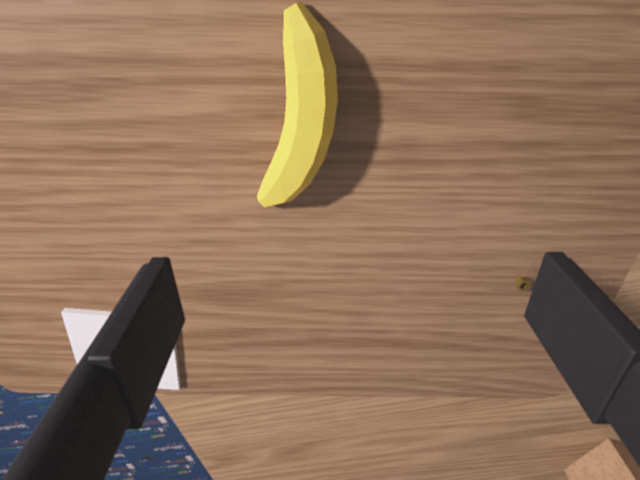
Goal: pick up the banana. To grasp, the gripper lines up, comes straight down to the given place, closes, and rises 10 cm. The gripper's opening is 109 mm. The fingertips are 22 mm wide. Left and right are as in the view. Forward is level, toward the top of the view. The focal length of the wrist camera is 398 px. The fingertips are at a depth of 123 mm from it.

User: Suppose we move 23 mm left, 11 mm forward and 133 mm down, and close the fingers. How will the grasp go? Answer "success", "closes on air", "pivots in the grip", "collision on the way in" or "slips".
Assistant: success

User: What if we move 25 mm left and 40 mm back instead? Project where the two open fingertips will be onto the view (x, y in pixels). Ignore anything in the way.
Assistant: (129, 377) and (431, 374)
